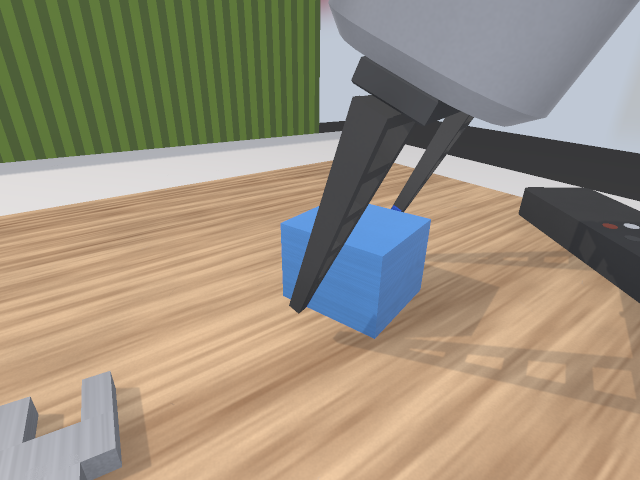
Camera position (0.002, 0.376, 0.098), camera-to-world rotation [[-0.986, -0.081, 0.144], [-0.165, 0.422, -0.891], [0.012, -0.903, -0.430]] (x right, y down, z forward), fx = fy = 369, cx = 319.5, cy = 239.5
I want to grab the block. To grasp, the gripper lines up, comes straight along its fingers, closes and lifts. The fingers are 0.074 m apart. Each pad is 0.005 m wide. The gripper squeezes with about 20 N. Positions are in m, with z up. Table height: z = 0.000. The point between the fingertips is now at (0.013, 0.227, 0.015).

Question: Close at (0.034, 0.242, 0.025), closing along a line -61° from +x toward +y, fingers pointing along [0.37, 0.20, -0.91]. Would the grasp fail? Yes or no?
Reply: Yes
